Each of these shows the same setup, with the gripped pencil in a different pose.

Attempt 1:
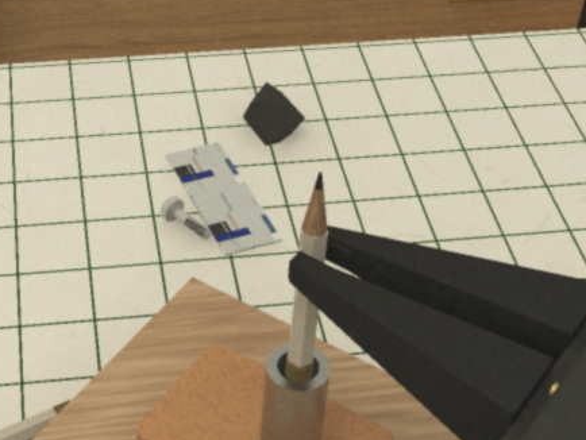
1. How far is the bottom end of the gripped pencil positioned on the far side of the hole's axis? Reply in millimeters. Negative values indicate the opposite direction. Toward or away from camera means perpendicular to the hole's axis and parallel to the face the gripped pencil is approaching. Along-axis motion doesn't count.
-4.4
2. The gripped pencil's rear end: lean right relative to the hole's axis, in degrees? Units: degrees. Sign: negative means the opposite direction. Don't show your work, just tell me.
0.0
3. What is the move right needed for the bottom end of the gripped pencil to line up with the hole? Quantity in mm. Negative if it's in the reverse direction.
-0.5
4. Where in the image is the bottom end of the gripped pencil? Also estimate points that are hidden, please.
x=298, y=374
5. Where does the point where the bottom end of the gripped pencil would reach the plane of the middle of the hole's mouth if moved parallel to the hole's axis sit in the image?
x=298, y=374

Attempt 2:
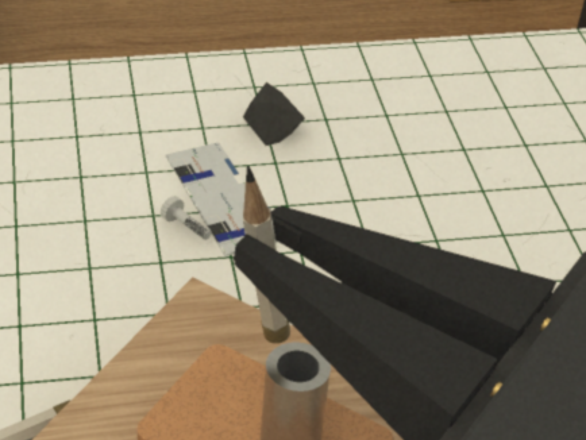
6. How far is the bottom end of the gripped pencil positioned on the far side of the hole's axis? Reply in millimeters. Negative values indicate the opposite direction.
+5.0
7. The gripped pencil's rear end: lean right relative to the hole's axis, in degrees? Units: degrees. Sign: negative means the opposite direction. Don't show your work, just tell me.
-7.7
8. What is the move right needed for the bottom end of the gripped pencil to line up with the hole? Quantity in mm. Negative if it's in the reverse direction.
+9.4
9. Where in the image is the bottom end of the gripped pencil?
x=277, y=333
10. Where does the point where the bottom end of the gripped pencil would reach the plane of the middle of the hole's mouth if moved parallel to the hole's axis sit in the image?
x=275, y=354

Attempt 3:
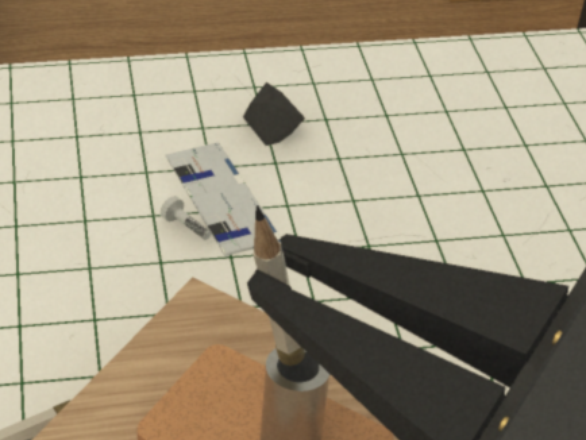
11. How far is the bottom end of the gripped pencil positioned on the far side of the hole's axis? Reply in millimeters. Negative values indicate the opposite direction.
+1.6
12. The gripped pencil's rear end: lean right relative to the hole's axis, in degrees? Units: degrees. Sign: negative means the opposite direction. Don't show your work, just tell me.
-8.8
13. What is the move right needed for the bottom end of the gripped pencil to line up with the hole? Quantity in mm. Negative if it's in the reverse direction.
+3.1
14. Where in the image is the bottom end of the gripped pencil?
x=291, y=354
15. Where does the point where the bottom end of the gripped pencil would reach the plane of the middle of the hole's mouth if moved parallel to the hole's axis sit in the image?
x=290, y=362

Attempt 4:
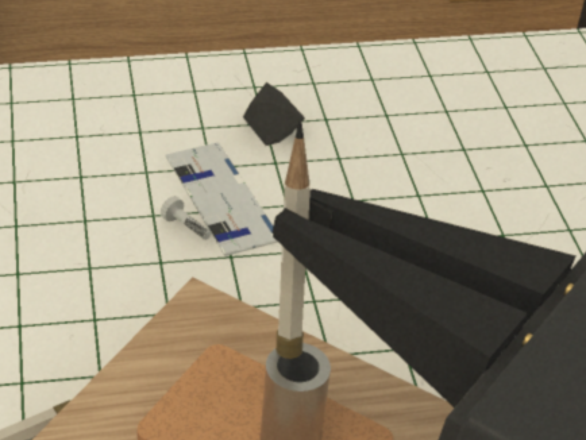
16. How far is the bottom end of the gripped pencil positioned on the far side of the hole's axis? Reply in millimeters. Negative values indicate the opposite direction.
+5.9
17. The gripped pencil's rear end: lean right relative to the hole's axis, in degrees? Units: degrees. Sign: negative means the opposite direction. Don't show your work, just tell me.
-2.3
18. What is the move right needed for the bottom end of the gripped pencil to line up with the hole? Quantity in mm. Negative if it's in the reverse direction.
+4.1
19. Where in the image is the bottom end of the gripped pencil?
x=289, y=351
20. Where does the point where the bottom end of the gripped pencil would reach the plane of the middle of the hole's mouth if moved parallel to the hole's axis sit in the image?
x=288, y=354

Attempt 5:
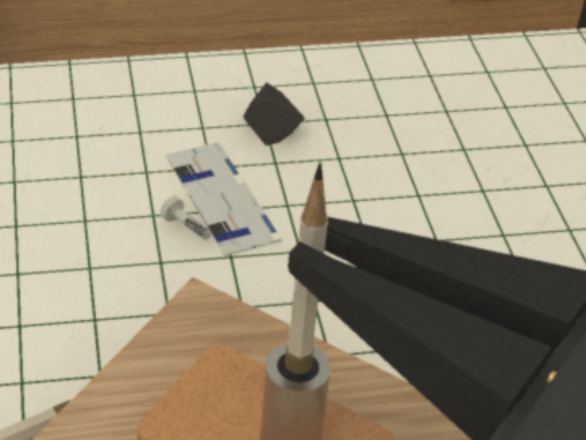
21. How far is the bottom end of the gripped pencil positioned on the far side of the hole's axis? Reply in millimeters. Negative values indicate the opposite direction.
0.0
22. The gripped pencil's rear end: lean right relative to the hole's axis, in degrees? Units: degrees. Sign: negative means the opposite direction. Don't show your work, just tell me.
0.0
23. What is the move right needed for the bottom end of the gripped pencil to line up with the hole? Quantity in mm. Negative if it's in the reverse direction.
0.0
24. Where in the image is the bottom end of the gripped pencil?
x=298, y=365
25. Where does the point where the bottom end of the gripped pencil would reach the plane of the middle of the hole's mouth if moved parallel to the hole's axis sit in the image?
x=298, y=366

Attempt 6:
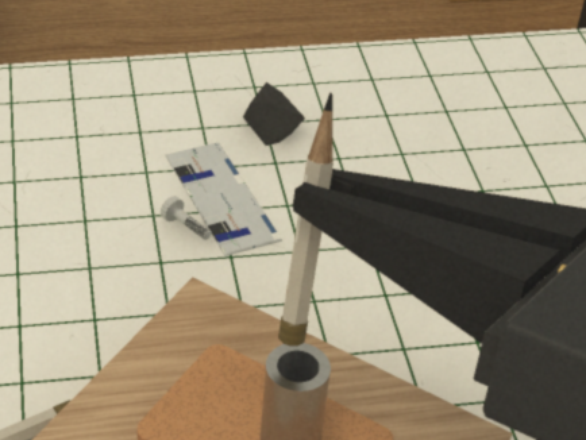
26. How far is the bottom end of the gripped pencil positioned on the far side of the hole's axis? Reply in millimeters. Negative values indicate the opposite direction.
+2.0
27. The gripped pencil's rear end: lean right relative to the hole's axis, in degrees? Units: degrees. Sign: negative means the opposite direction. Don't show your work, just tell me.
+2.8
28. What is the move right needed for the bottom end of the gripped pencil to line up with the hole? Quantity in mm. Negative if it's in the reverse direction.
+3.7
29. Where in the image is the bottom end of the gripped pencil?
x=291, y=340
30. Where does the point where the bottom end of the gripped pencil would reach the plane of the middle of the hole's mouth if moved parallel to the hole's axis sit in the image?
x=289, y=361

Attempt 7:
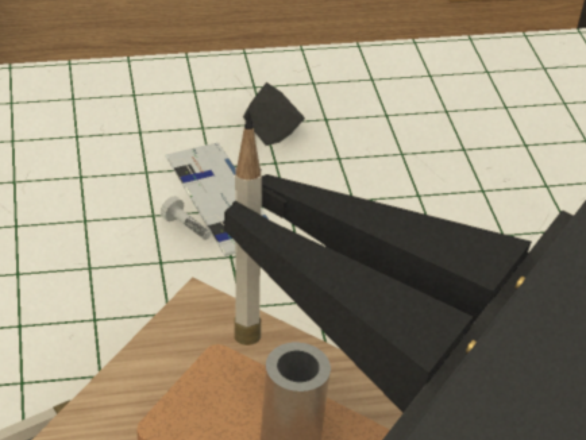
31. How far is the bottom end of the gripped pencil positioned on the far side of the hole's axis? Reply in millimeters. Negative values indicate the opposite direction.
+5.2
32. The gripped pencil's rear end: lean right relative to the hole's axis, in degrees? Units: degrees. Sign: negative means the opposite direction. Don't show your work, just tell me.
-2.8
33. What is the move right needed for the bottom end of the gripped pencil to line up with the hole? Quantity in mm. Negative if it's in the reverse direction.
+20.7
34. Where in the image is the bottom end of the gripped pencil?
x=247, y=338
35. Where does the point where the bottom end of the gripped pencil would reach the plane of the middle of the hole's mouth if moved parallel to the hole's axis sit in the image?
x=246, y=351
